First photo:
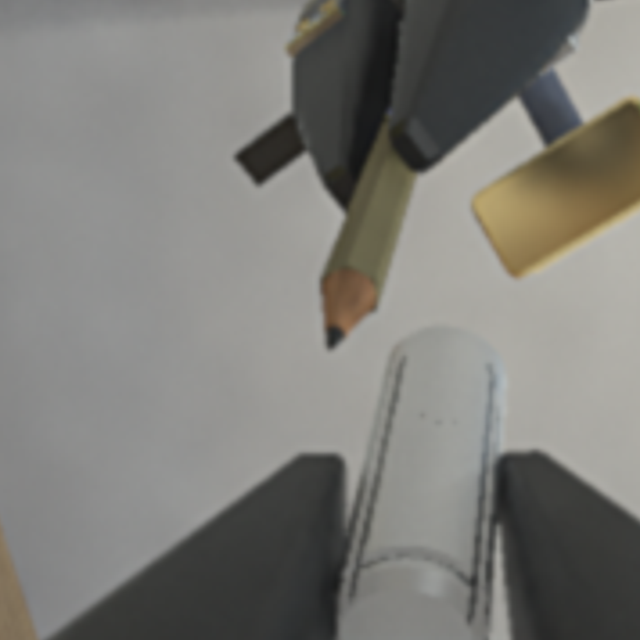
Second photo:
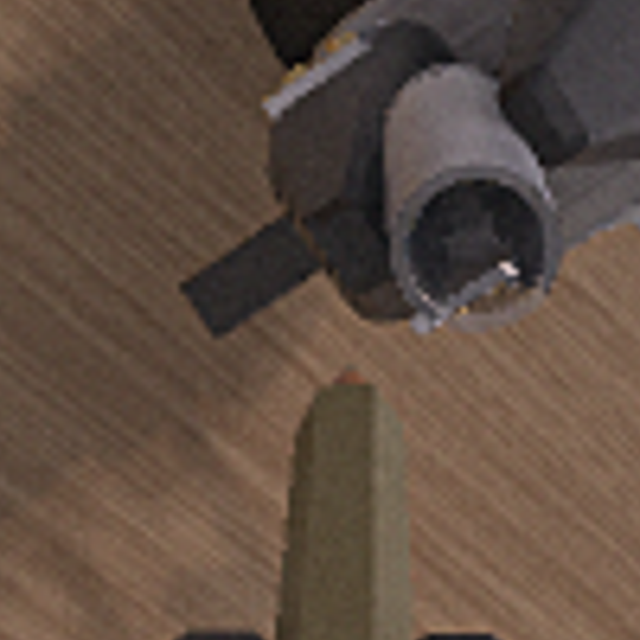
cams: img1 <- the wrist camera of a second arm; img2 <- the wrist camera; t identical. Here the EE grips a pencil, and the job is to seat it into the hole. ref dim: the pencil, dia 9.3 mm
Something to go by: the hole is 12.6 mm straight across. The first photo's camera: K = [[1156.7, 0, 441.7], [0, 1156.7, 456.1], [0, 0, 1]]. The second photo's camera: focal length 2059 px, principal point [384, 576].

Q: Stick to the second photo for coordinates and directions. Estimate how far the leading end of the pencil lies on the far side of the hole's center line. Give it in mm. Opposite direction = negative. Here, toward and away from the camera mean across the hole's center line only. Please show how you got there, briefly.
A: The second photo: leading end at [351, 372], hole at [476, 249]
The first photo: leading end at [329, 348], hole at [445, 379]
Let g be the gap along the axis, d the offset away from the second photo's camera, and s the offset to the right in the second photo
s ≈ -12.4 mm
In the second photo it looks 8.6 mm out along the axis: 0.28 g + 0.95 d + 0.11 s = 8.6
In the first photo it looks 1.8 mm out along the axis: 0.52 g + 0.68 d + 0.52 s = 1.8
Solving: g = 3.5 mm, d = 9.5 mm
Final answer: 9.5

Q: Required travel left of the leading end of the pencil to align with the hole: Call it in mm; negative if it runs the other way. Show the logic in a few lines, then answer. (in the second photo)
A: Leading end at [351, 372], hole at [476, 249]
Gap along the axis ≈ 3.5 mm
Pushed straight in, it lands at [351, 359]
Its miss has a component of 134.3 px left
Scale that way ≈ 10.82 px/mm
Offset = 134.3 / 10.82 = 12.4 mm
Final answer: -12.4

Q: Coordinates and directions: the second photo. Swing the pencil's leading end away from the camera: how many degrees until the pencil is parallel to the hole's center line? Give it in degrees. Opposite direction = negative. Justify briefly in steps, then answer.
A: If it were straight, the pencil would be seen about 19° from end-on
It's seen about 18° from end-on
Its back end leans 19 - 18 = 1° toward the camera, so its leading end points away from the camera
Final answer: -1
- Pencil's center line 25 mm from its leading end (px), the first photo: [357, 268]
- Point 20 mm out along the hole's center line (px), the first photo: [456, 307]
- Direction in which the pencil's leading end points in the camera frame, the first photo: [-0.09, 0.55, -0.83]
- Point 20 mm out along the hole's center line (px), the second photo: [489, 315]
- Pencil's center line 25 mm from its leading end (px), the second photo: [348, 466]
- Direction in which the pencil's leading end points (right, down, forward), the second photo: [-0.01, -0.40, 0.92]
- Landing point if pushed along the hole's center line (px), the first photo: [325, 361]

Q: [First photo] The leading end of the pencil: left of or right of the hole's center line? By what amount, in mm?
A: 15.5 mm left
